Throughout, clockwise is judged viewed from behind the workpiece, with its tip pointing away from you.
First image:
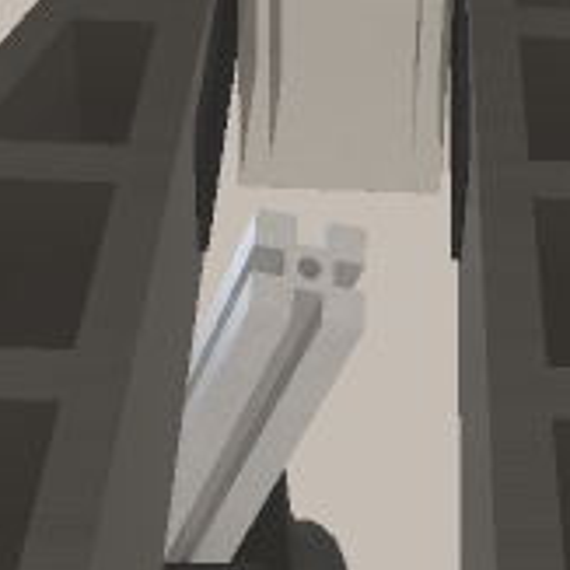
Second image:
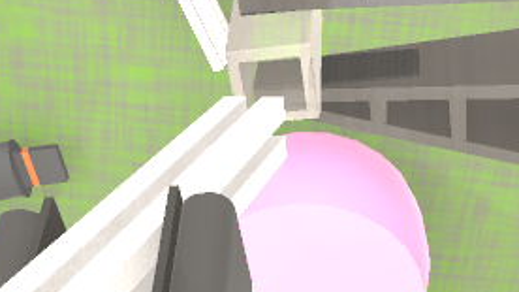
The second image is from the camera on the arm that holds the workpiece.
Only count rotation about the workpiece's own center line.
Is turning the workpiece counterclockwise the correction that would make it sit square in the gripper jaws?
Yes
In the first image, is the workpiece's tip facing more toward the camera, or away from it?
Toward
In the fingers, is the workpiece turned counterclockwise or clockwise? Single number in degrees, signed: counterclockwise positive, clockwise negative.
-4
